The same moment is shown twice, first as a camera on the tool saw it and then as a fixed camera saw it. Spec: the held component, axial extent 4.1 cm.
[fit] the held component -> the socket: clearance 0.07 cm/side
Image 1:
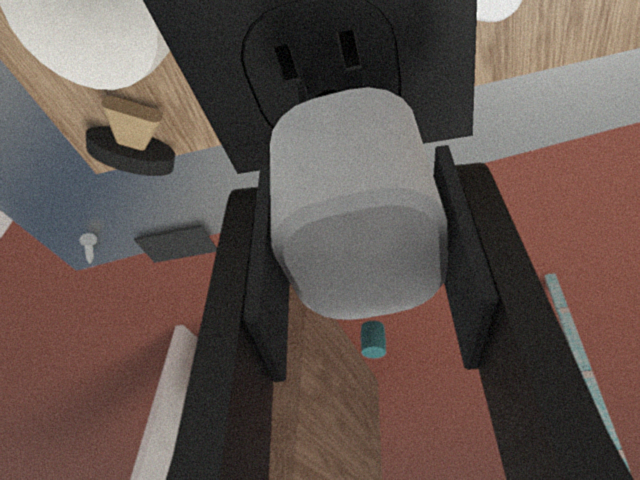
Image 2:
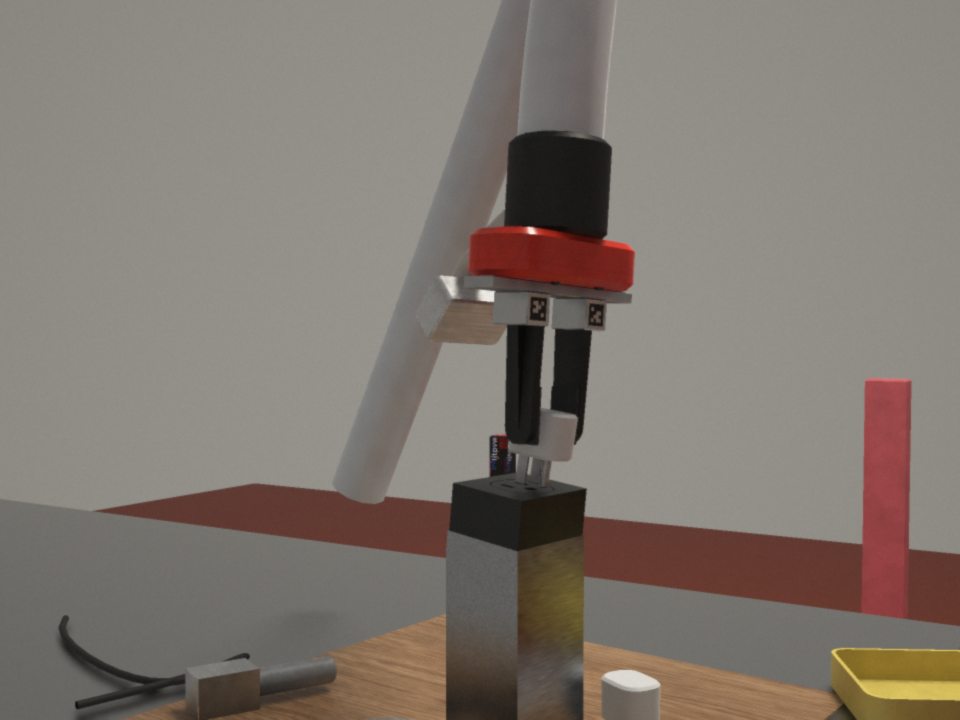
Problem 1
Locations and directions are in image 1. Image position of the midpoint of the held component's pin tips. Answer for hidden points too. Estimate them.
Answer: [340, 110]
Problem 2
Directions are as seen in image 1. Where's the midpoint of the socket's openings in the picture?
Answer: [323, 79]
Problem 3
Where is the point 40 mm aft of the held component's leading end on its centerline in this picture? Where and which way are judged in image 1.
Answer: [366, 267]
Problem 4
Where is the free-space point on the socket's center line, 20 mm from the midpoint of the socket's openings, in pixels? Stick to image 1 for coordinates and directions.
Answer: [321, 147]
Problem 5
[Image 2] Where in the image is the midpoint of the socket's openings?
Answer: [522, 486]
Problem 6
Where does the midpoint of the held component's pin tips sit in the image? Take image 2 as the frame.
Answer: [534, 485]
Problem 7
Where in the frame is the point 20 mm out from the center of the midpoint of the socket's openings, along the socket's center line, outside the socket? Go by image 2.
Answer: [525, 450]
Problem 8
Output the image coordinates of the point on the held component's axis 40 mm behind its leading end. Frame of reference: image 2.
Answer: [545, 412]
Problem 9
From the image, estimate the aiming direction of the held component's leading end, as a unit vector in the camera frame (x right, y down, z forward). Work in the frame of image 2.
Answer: [-0.15, 0.99, 0.04]
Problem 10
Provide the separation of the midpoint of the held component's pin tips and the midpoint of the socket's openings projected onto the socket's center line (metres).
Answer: 0.0019 m
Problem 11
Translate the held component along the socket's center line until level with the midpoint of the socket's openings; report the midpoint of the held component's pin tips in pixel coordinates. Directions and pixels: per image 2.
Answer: [534, 488]
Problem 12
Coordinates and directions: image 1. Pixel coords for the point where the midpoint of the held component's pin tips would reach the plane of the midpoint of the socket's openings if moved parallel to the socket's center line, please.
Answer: [340, 104]
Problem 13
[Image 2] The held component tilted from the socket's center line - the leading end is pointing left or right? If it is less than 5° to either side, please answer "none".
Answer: none
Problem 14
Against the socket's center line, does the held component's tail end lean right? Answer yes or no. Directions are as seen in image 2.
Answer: yes
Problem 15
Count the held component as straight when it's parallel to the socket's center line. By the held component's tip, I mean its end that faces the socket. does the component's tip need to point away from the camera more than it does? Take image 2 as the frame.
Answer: yes
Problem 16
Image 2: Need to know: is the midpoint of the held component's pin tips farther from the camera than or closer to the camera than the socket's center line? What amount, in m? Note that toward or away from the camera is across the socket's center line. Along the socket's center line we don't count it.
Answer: closer, 0.0024 m
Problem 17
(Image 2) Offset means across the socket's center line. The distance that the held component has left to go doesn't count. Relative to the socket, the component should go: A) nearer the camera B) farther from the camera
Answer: B
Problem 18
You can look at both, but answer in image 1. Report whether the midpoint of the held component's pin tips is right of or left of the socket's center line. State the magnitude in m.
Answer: right, 0.0036 m
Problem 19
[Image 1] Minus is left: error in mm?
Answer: 3.6 mm
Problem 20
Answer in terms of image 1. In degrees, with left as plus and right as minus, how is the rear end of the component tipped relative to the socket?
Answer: -5.5°
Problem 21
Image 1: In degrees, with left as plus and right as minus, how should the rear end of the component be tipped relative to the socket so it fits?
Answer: +5.5°
